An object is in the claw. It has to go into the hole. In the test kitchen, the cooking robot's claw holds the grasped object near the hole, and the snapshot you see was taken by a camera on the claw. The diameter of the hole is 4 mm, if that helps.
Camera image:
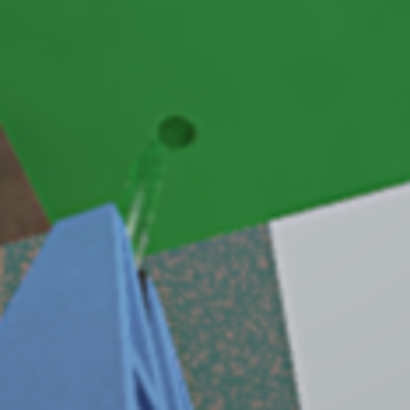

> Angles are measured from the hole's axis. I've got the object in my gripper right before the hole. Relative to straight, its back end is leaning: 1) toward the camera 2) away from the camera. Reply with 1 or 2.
2

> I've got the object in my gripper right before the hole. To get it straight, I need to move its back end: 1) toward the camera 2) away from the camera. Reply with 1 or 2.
1

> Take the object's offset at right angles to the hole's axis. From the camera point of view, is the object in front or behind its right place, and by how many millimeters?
In front, 3 mm

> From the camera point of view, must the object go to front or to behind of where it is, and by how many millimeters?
To behind, 3 mm

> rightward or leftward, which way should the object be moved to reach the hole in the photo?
rightward

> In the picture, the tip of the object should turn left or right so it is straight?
left

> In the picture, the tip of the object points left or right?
right

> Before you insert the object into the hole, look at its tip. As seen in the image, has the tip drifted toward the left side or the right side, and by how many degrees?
The right side, 8 degrees
